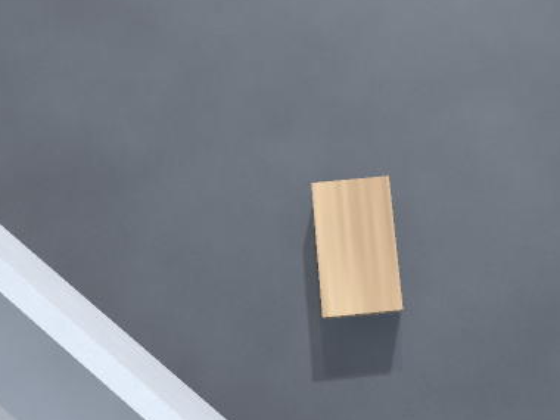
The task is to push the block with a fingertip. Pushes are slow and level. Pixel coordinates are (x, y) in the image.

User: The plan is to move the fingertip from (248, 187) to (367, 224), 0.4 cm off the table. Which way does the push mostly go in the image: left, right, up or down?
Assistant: right

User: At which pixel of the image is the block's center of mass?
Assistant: (356, 248)

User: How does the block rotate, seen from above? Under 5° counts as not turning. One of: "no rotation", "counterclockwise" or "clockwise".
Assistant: clockwise
